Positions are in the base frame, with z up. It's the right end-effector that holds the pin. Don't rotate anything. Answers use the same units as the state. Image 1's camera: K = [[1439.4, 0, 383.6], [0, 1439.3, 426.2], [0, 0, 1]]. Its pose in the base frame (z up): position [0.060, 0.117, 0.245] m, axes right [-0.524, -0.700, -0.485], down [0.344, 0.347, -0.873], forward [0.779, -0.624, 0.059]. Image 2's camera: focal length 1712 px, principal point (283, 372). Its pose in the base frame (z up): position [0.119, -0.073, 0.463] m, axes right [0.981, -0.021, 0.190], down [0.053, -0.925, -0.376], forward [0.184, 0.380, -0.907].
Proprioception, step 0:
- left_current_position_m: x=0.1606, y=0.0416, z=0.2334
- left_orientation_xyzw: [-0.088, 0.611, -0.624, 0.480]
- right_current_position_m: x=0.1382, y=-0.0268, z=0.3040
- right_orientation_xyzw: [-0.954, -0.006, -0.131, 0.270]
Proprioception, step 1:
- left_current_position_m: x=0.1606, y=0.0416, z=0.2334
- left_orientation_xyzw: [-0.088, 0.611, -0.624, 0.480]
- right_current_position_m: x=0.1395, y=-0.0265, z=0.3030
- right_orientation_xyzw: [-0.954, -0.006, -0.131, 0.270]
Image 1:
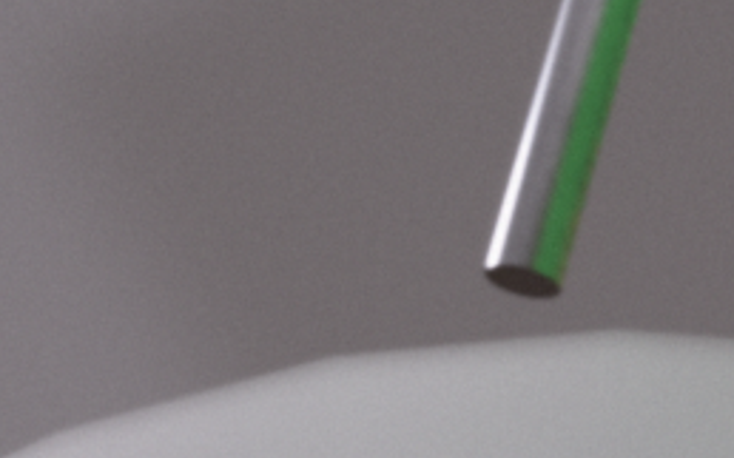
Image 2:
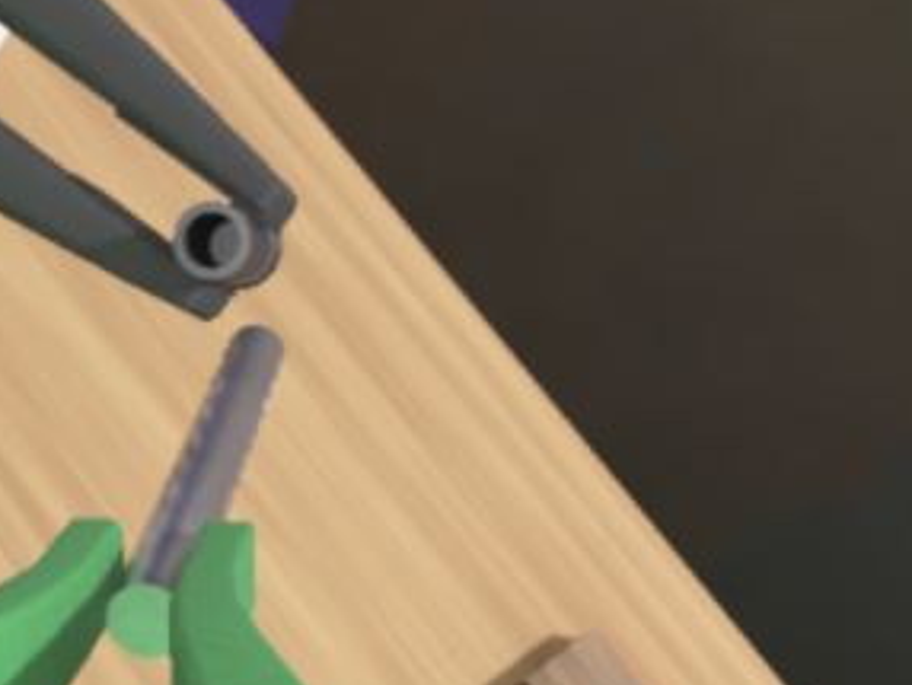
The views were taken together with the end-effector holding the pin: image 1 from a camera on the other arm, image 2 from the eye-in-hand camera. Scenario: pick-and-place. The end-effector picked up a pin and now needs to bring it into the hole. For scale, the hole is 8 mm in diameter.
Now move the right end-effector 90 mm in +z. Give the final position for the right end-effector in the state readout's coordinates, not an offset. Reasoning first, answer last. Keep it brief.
Now at x=0.1395, y=-0.0265, z=0.3030
Move by x=0.0000, y=0.0000, z=0.0900
x: 0.1395 + 0.0000 = 0.1395
y: -0.0265 + 0.0000 = -0.0265
z: 0.3030 + 0.0900 = 0.3930
Answer: x=0.1395, y=-0.0265, z=0.3930
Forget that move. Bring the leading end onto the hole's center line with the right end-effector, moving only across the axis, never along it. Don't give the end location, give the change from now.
x=-0.0079, y=0.0140, z=0.0045
